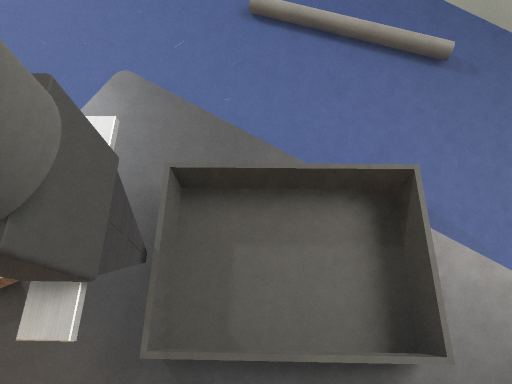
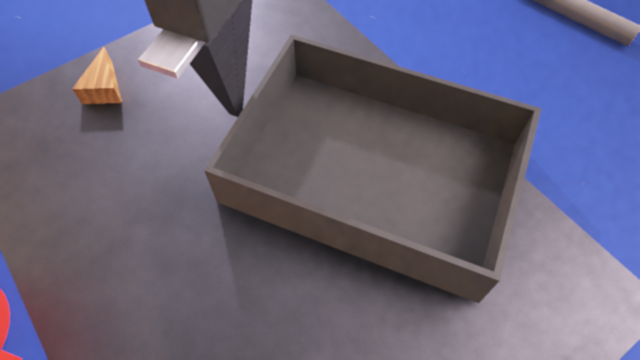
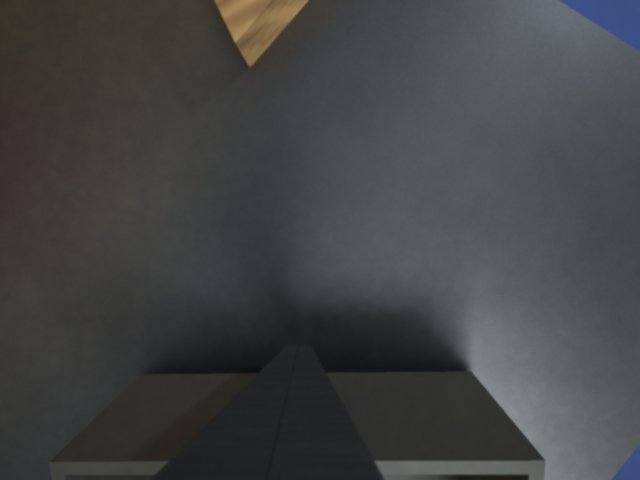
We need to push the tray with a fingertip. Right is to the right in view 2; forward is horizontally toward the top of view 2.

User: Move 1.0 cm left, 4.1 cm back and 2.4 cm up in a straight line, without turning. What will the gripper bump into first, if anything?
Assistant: Nothing
